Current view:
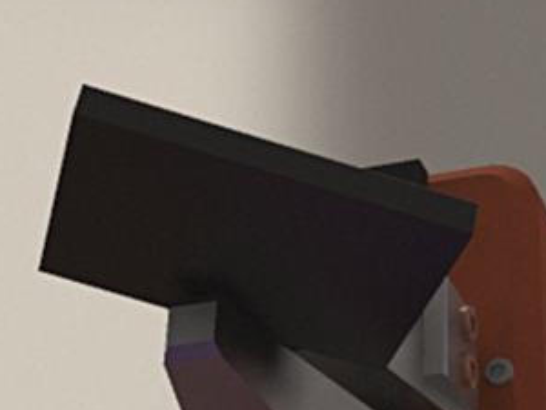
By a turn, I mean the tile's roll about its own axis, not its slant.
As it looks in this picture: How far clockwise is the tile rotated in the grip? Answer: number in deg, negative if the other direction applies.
9

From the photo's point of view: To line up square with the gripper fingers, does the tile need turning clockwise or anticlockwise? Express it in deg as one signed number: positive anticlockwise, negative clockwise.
9

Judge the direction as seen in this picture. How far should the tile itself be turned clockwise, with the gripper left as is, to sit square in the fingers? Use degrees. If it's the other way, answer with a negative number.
-9

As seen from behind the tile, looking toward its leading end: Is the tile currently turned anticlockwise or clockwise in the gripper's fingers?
anticlockwise
